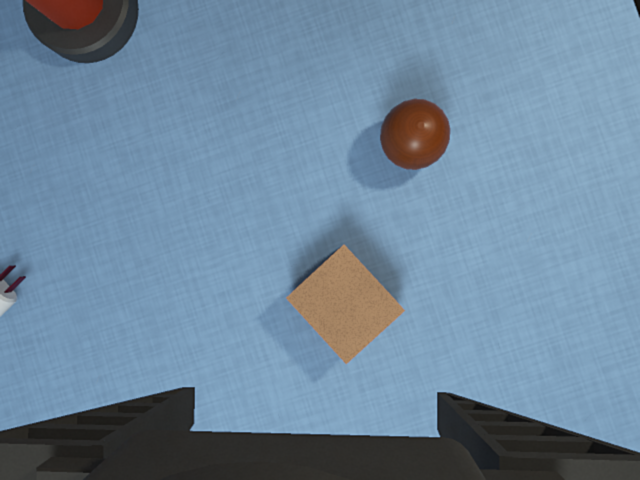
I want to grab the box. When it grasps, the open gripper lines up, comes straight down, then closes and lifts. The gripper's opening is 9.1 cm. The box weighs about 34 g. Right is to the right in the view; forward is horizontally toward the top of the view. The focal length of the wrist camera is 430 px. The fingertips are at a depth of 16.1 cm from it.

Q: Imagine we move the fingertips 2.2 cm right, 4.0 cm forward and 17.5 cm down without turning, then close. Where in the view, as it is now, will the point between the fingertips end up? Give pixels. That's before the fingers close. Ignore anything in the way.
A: (356, 273)

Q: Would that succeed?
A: No

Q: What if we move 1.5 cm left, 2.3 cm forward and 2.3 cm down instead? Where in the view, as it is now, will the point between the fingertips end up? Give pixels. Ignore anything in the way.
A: (281, 334)

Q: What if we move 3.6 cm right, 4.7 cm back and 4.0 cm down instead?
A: (396, 479)
